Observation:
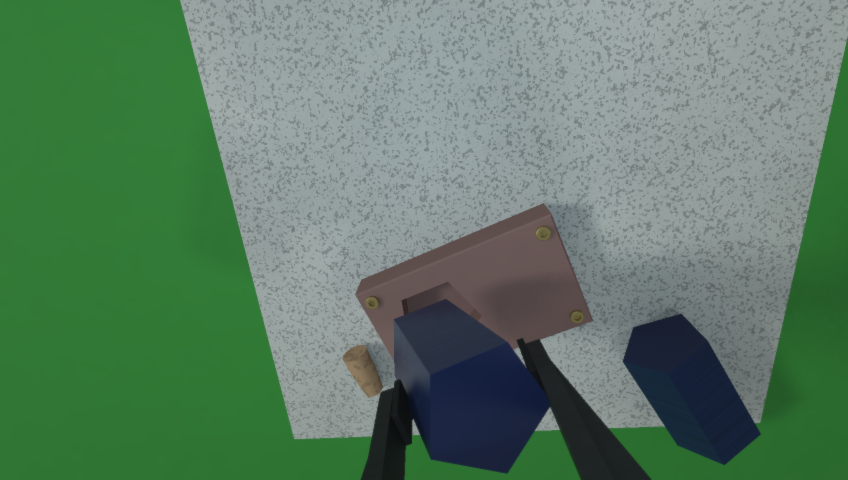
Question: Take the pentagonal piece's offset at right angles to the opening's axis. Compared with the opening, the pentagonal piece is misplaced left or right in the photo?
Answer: Left
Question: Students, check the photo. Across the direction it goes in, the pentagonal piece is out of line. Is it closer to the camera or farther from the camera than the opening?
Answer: Closer
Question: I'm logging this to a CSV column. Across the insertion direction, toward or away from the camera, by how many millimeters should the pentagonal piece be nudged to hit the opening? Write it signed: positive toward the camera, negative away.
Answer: -4.5
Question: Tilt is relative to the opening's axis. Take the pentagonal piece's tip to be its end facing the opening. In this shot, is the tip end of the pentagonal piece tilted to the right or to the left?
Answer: It's tilted to the left.
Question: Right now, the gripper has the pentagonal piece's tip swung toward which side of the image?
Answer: Left
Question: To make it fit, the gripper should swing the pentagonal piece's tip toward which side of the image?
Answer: Right
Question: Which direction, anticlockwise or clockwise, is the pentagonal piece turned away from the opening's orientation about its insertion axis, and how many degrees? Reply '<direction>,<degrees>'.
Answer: clockwise,8
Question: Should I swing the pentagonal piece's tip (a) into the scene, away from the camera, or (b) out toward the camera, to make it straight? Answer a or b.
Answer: b
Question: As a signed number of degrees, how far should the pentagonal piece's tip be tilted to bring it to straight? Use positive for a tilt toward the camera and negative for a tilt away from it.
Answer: +18°
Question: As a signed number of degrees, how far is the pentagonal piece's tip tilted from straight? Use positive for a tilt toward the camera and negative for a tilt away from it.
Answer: -18°
